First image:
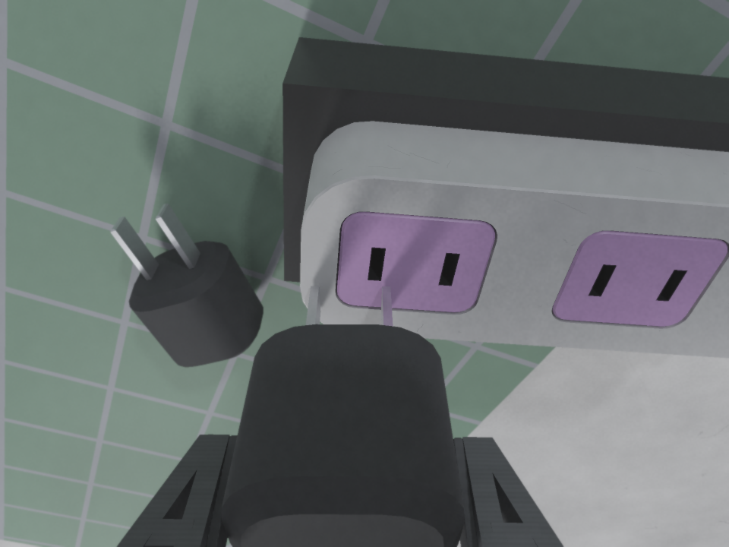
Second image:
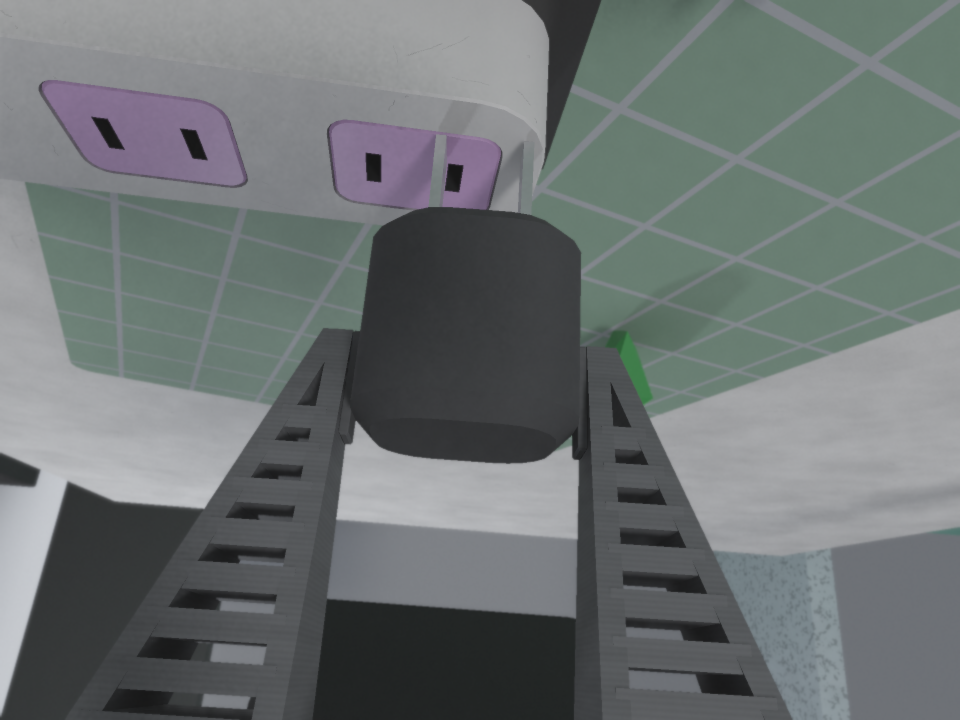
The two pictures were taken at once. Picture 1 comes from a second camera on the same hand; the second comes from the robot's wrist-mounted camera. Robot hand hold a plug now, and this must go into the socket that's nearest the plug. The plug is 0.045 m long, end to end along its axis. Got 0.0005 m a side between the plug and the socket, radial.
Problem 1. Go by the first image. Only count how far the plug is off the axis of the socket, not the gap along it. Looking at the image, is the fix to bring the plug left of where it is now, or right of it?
The fix is to bring it right.
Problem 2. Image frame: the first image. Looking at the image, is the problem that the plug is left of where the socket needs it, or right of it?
It's left of it.
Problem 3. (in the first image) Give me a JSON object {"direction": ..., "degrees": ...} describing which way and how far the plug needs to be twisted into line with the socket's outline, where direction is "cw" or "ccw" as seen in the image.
{"direction": "cw", "degrees": 5}
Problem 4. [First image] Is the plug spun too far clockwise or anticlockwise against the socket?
anticlockwise
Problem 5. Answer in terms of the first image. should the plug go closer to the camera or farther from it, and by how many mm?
closer to the camera, 6.5 mm
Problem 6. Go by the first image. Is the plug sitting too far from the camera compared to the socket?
Yes
